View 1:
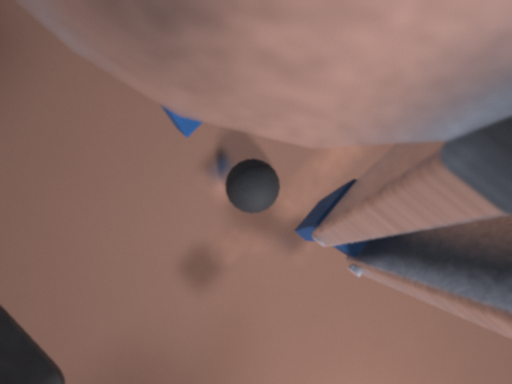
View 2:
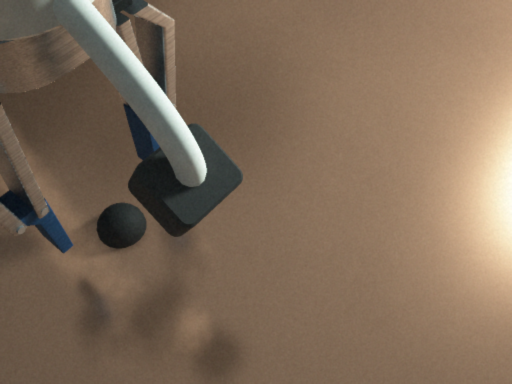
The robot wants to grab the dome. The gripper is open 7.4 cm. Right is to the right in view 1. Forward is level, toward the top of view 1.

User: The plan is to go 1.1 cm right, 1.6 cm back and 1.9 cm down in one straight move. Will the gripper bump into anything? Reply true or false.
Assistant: false
